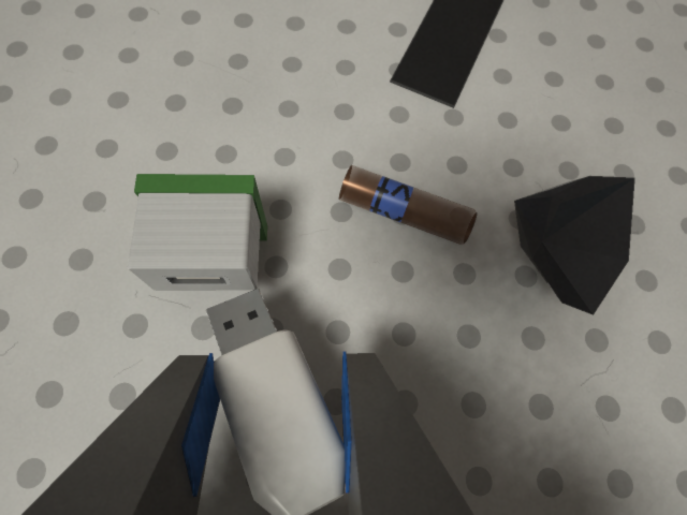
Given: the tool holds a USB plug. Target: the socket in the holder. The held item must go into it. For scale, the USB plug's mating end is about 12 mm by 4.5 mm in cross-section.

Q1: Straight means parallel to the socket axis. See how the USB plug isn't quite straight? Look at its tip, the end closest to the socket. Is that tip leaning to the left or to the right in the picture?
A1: Left
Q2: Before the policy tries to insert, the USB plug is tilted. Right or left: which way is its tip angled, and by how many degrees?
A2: Left, 21 degrees
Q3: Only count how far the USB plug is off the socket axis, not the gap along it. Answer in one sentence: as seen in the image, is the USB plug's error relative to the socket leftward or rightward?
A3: Its error is rightward.
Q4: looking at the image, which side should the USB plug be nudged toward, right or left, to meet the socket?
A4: left
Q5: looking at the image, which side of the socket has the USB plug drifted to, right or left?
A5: right
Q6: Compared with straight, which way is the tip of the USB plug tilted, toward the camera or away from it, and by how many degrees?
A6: Away from the camera, 17°
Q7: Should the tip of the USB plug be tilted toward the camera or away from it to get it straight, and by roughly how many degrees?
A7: Toward the camera, 17°
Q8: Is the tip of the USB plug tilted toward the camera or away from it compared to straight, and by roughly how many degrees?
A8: Away from the camera, 17°
